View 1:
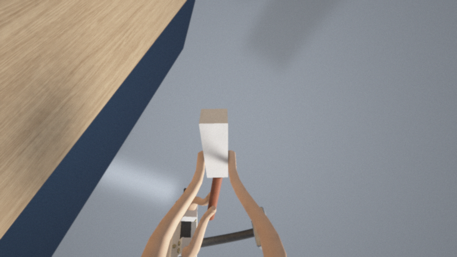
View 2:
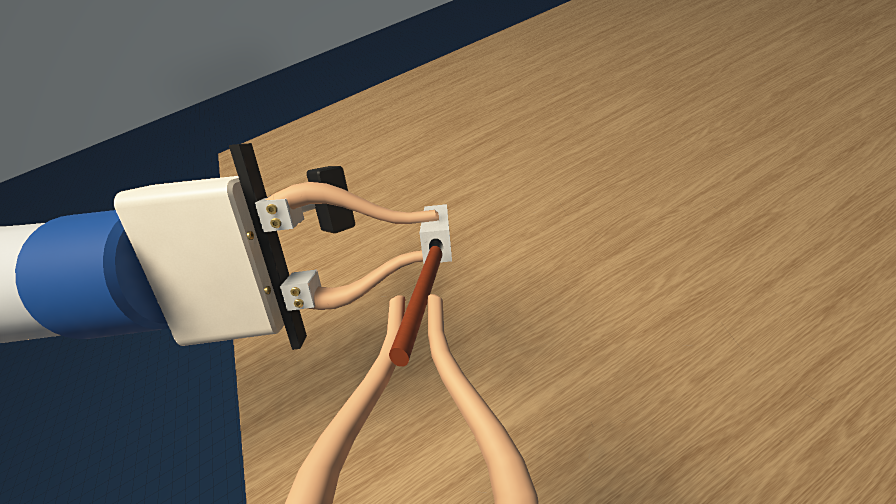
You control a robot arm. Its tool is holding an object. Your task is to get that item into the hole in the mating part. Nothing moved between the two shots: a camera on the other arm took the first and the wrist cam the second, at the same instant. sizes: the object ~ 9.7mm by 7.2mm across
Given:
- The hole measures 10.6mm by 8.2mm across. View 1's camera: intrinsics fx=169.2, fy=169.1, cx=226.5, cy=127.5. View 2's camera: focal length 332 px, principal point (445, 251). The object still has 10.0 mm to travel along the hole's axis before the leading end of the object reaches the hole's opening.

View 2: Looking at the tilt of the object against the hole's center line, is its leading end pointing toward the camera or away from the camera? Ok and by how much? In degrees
Toward, 11.4°
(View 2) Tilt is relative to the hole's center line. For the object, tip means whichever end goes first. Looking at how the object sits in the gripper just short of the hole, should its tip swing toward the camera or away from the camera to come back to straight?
Its tip should swing 11.4° away from the camera.
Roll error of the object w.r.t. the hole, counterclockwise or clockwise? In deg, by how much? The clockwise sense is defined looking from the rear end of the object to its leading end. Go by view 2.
Clockwise, 3.0°
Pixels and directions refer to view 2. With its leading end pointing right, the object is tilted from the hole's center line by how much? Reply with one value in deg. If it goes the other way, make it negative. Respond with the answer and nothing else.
9.7
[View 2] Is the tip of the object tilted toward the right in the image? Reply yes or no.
yes
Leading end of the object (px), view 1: (218, 175)
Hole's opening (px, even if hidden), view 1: (217, 169)
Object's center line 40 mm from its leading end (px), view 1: (213, 201)
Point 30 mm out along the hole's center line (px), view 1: (218, 185)
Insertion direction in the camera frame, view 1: [0.00, -0.74, -0.67]
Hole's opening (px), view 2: (436, 247)
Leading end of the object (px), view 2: (435, 253)
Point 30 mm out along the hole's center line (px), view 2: (435, 268)
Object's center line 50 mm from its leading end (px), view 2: (413, 317)
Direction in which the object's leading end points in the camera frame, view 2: [0.16, -0.52, 0.84]
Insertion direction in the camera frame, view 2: [-0.01, -0.35, 0.94]
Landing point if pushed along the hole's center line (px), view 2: (436, 247)
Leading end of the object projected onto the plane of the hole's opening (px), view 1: (217, 169)
